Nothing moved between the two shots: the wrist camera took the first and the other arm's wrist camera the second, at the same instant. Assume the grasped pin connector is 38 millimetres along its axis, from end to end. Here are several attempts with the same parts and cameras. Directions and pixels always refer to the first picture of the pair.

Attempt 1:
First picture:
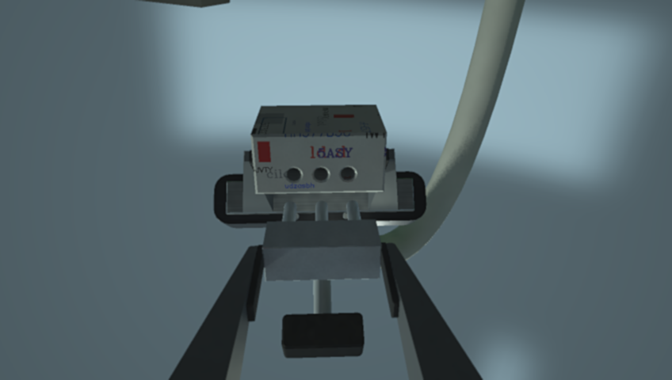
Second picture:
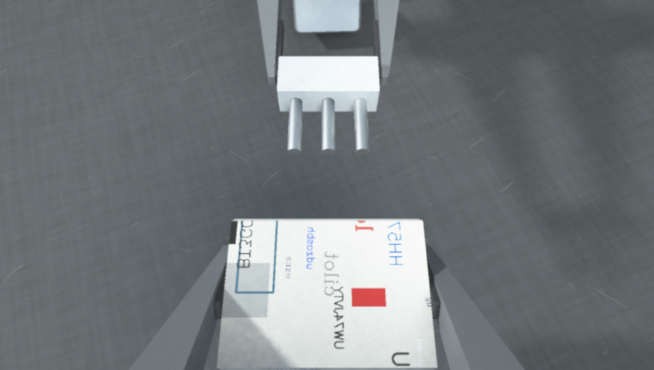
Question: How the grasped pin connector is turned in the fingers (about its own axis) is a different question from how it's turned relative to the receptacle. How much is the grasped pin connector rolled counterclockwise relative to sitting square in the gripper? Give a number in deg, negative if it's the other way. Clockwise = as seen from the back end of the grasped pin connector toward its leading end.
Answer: 0.0

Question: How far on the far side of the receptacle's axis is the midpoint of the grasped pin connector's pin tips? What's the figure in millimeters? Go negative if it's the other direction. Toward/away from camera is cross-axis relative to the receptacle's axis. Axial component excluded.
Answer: 0.0

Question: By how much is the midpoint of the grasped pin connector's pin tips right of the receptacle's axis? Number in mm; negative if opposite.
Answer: 0.0
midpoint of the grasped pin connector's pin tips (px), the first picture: [321, 206]
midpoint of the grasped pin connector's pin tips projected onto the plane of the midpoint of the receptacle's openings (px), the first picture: [320, 174]

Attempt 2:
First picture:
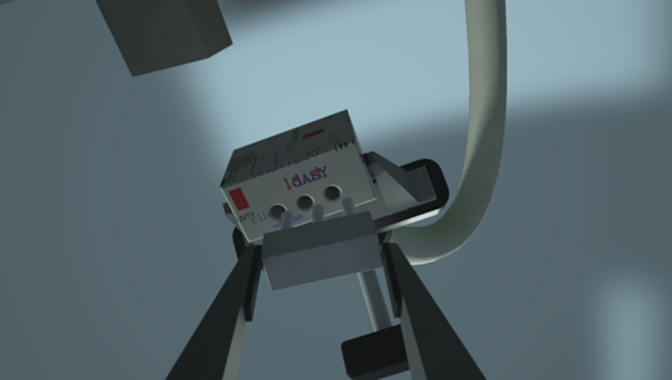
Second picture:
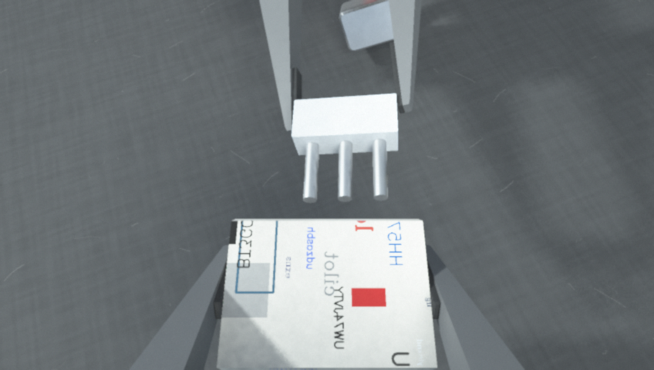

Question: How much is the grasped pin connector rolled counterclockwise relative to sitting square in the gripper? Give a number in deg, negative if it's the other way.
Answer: 11.2

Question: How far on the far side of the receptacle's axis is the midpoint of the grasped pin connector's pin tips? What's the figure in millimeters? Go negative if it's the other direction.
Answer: -2.7

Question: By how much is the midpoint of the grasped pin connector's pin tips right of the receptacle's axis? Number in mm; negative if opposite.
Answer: 4.9
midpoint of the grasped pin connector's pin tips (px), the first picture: [317, 209]
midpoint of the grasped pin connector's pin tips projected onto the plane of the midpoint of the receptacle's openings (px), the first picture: [316, 196]

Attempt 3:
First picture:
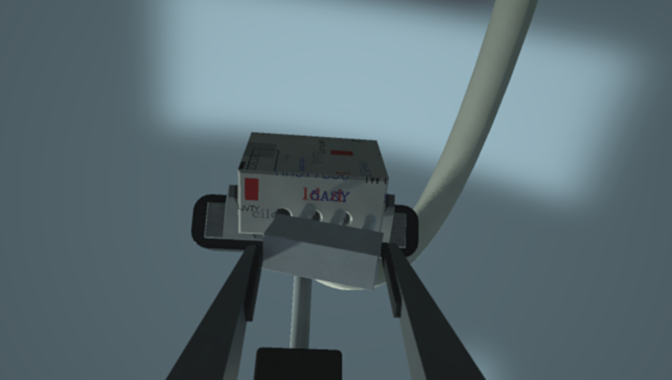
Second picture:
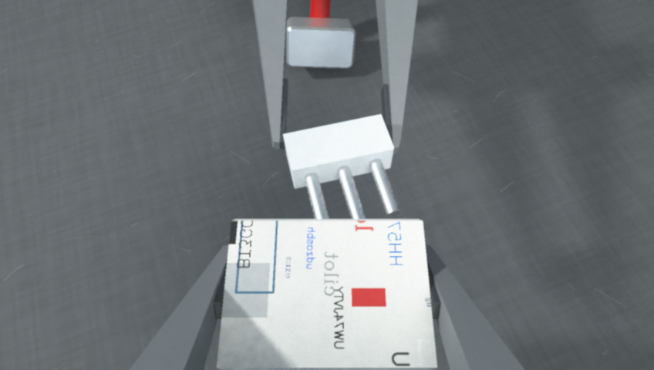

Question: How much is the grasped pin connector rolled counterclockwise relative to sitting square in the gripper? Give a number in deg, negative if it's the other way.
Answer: -6.3

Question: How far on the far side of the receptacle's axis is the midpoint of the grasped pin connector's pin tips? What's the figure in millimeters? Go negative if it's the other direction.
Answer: -3.8

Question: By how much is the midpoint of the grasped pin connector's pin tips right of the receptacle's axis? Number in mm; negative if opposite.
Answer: 11.0
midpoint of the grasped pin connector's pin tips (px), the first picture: [340, 214]
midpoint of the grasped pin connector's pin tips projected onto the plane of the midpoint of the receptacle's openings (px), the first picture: [339, 208]

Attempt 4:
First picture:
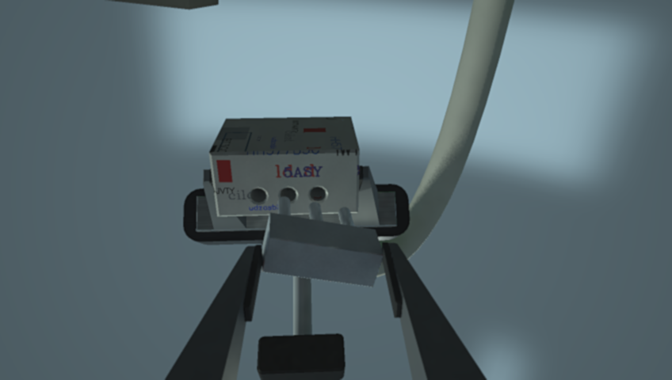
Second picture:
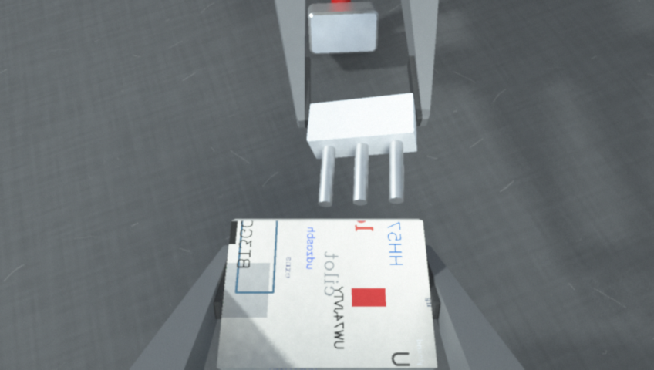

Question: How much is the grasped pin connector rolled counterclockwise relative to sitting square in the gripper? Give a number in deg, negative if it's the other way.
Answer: -14.4

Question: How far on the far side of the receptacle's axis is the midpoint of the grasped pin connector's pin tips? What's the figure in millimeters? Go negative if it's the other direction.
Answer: 0.1

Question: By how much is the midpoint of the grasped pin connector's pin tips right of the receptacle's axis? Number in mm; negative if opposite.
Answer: 10.5
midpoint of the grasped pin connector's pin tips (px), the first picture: [314, 207]
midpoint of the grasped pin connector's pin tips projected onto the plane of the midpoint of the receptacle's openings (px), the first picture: [314, 196]

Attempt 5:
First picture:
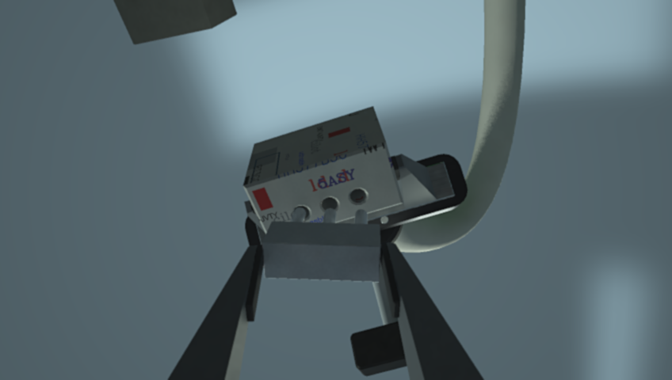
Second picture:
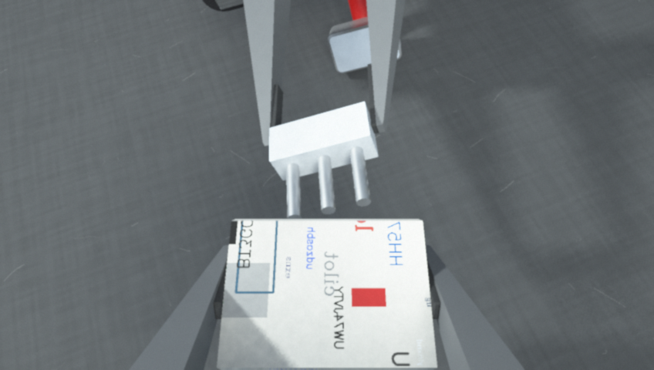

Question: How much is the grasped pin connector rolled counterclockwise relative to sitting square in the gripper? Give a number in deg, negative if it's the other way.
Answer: -0.4

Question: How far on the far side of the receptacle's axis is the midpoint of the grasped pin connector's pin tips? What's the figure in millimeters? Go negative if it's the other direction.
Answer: 0.2

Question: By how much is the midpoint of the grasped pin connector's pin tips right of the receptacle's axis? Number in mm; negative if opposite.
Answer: 0.1
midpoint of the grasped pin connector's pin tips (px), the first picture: [330, 213]
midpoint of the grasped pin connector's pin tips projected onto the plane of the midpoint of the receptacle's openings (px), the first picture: [329, 205]
